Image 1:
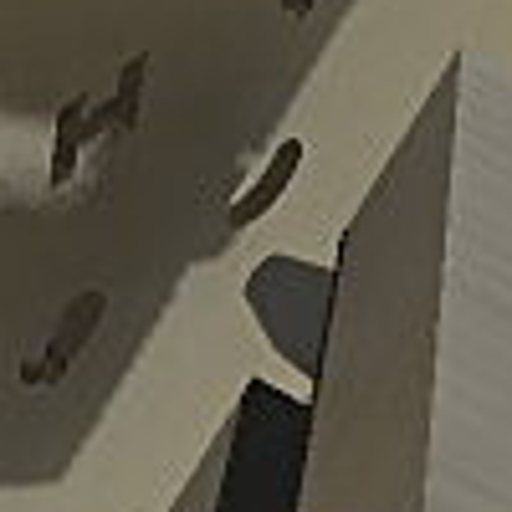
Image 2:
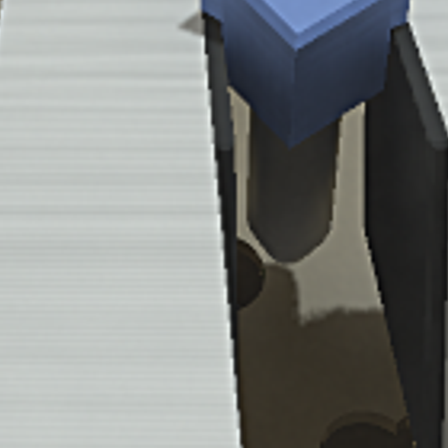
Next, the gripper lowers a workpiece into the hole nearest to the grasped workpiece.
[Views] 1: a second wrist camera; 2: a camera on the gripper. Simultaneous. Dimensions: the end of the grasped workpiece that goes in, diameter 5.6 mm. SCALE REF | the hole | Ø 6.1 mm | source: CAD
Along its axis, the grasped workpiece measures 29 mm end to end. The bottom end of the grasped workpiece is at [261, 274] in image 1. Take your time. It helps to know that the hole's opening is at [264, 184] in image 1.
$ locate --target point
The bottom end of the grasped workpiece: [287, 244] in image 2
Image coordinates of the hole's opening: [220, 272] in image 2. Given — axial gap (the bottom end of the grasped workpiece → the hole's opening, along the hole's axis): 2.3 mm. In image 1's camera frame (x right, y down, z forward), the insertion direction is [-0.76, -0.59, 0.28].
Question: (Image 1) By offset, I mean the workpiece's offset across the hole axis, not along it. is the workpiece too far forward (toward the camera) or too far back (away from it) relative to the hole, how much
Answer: too far back, 2.3 mm

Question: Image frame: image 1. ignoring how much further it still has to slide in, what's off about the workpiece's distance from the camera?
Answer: it's too far

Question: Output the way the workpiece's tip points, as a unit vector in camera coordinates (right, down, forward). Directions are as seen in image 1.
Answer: [-0.76, -0.59, 0.28]

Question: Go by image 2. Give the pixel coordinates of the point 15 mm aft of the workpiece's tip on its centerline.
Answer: [295, 111]

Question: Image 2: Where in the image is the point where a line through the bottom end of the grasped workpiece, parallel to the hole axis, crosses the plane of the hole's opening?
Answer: [285, 262]

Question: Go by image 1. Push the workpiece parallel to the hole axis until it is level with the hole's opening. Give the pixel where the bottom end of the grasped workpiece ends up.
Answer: [230, 249]
